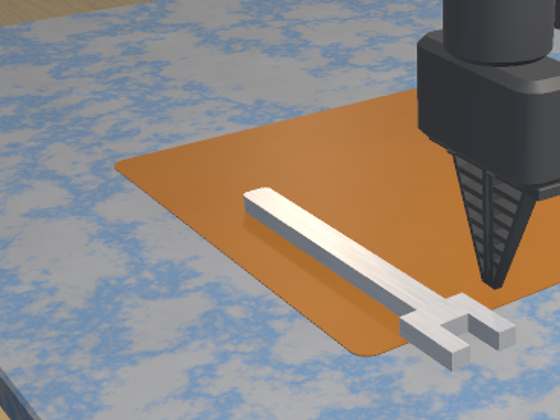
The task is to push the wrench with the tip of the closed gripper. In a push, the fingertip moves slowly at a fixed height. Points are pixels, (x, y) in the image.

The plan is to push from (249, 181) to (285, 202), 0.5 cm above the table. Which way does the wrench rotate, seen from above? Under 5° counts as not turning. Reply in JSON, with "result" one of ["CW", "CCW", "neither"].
{"result": "neither"}
